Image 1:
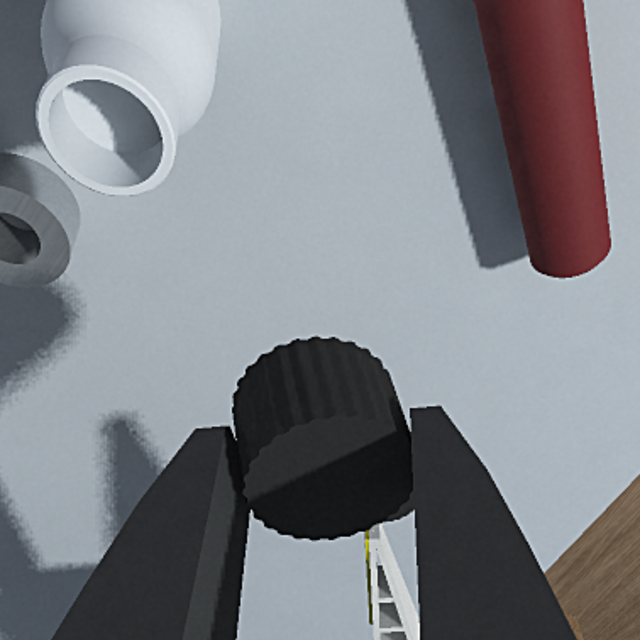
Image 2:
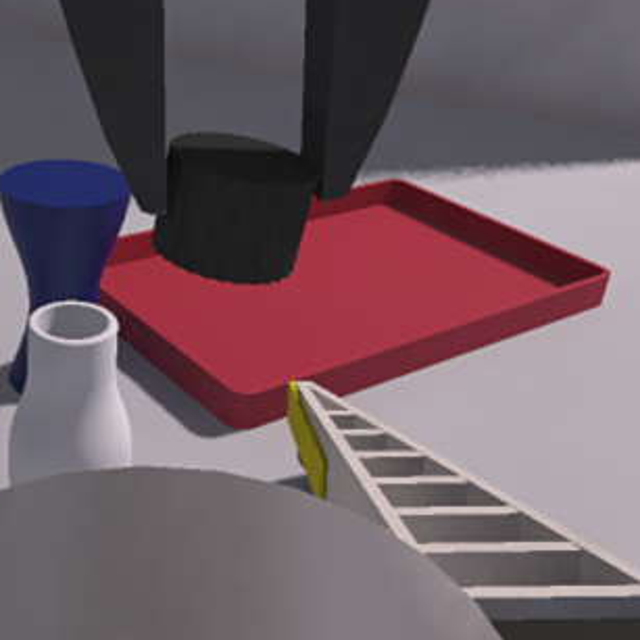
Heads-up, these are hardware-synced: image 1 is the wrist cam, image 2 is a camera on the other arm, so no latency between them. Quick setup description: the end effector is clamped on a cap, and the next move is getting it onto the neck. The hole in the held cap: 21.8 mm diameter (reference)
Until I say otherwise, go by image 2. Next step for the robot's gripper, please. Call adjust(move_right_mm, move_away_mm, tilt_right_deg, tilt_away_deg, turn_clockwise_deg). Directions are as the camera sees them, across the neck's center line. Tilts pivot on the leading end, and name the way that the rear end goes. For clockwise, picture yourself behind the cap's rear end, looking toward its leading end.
adjust(-30.7, 30.1, -7, -1, 0)
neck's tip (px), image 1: (107, 136)
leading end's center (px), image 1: (315, 403)
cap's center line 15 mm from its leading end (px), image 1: (329, 464)
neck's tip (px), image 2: (72, 321)
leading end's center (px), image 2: (222, 252)
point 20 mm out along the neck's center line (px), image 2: (74, 243)
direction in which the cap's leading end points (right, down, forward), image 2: [-0.16, 0.88, 0.45]
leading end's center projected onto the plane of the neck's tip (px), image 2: (207, 399)
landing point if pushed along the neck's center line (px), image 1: (308, 291)
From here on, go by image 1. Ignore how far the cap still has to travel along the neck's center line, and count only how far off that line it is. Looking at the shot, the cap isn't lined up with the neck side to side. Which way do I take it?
Left
